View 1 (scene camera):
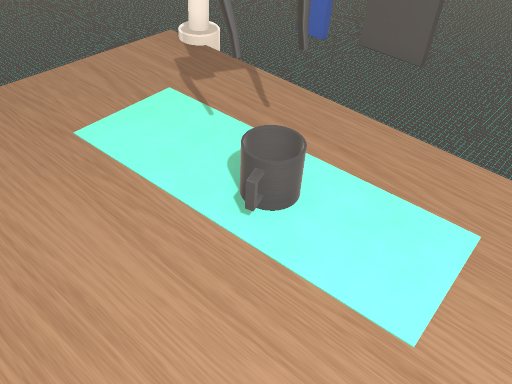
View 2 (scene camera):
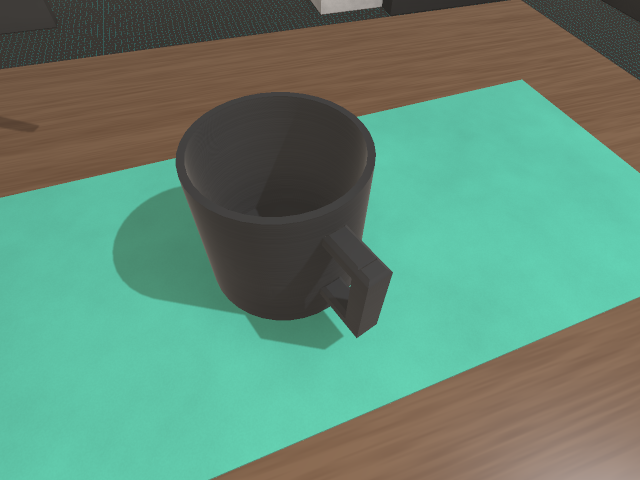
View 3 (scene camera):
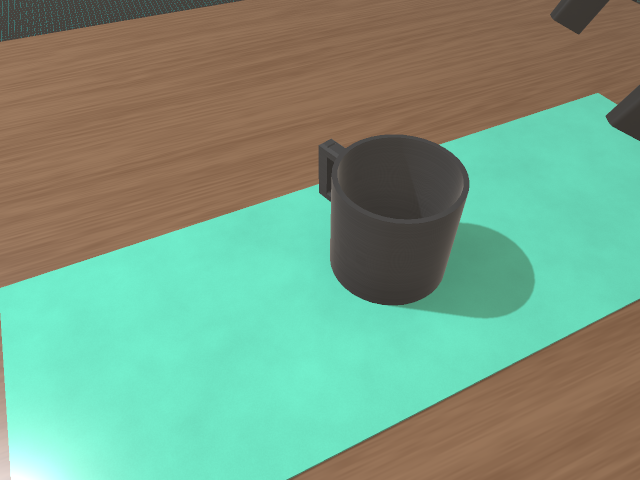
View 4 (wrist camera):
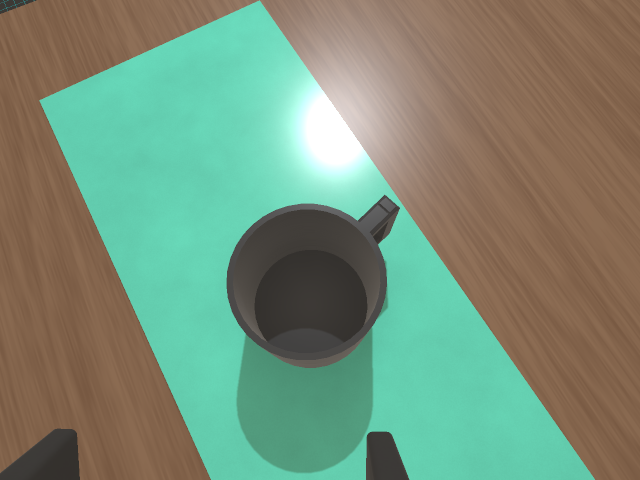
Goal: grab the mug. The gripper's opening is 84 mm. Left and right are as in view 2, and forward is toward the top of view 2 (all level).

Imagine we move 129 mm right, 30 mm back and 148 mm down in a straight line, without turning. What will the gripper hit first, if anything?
The mug
